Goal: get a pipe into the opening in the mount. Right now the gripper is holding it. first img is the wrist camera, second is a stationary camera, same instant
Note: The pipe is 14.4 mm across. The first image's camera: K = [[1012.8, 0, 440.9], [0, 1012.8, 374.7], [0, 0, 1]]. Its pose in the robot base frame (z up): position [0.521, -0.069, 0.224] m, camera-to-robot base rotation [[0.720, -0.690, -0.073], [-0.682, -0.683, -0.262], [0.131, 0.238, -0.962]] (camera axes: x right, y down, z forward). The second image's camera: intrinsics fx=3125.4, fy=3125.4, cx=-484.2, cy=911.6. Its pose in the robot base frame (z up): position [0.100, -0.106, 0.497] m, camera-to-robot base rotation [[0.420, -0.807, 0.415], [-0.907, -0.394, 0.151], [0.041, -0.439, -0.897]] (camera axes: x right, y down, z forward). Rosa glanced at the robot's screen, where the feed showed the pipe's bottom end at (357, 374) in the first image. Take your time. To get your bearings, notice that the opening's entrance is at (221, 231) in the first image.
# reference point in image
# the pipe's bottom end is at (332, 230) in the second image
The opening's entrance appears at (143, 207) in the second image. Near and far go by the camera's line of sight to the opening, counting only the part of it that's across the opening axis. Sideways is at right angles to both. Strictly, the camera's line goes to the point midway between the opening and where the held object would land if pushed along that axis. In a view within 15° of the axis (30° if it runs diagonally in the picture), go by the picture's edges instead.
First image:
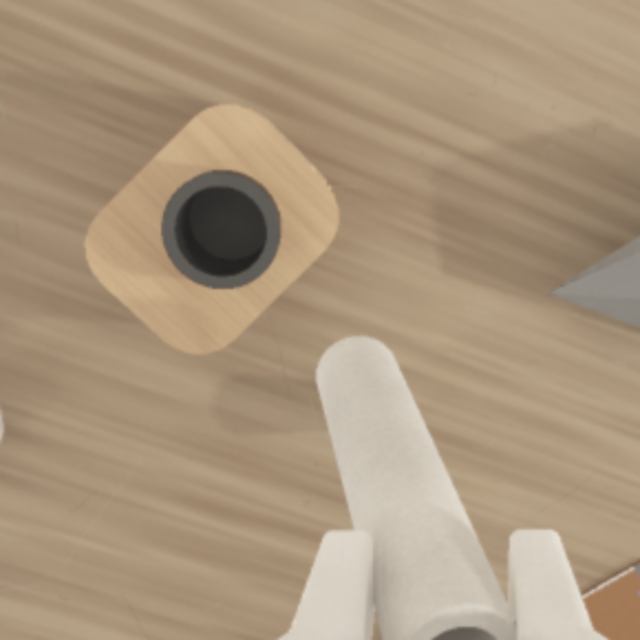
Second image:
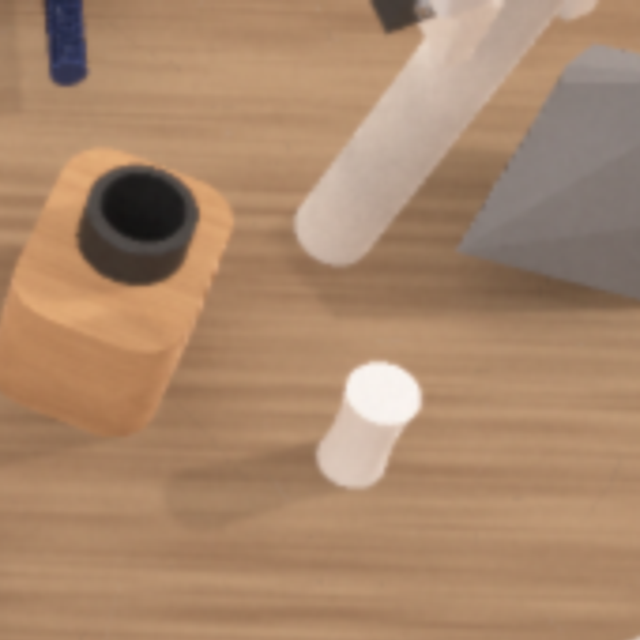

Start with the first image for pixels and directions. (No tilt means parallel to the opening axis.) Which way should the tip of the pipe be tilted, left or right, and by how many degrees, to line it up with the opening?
Right, 5 degrees
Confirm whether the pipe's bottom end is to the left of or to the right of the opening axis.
right
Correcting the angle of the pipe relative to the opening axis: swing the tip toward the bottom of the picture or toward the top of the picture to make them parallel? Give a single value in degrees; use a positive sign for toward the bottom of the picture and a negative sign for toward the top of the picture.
9
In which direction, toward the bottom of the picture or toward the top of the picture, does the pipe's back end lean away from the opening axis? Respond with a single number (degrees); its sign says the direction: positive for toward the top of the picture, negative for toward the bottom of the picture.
-9
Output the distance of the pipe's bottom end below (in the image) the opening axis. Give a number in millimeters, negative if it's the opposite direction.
24.2
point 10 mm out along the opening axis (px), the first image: (216, 237)
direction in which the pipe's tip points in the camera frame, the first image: [-0.21, -0.38, 0.90]
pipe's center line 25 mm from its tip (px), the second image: (391, 153)
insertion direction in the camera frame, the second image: [-0.04, 0.44, 0.90]
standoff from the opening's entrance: 12.0 mm
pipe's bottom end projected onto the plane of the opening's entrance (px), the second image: (314, 272)
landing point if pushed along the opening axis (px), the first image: (353, 359)
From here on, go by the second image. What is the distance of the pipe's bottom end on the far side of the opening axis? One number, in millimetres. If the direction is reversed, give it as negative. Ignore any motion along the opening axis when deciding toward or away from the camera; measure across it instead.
-1.2
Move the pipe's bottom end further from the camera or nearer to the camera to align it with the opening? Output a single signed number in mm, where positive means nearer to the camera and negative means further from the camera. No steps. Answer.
-1.2
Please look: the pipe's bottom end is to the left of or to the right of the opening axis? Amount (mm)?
33.6 mm right
